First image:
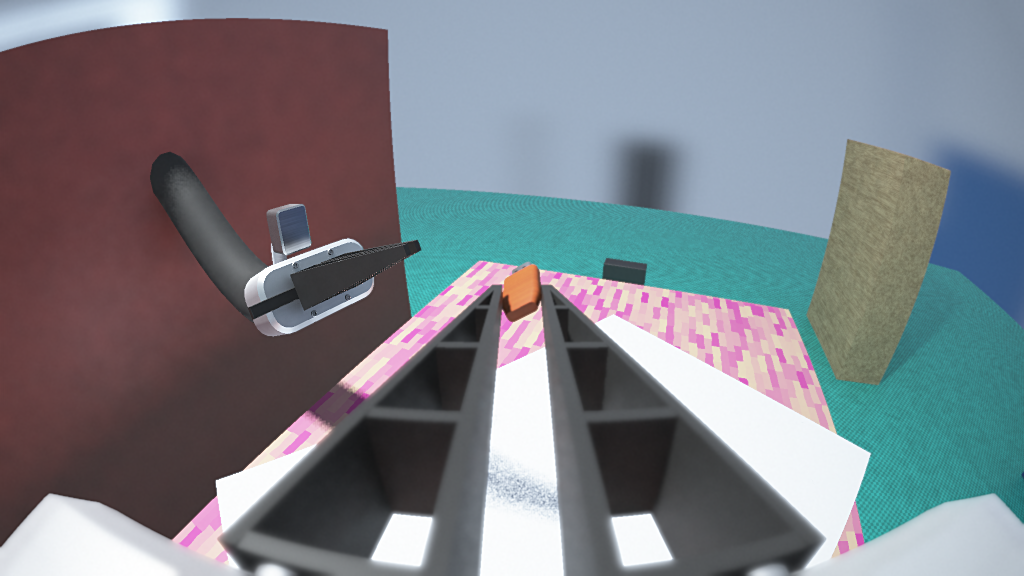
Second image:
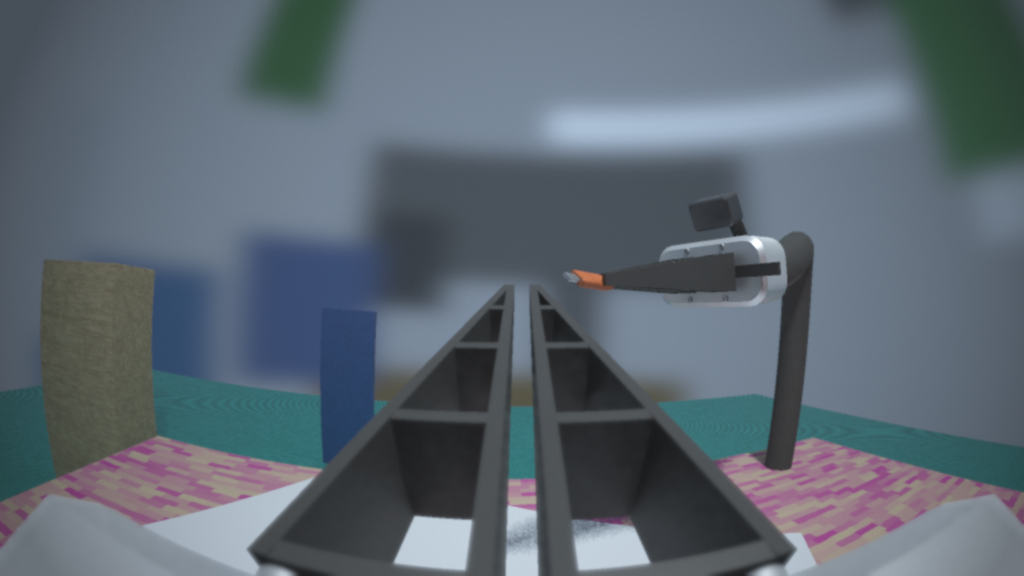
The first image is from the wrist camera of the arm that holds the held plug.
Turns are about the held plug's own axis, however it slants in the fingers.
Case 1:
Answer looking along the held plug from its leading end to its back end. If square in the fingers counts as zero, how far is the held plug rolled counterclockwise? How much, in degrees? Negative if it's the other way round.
-31
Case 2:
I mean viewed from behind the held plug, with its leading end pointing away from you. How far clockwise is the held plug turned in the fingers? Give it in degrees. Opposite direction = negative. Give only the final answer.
-31
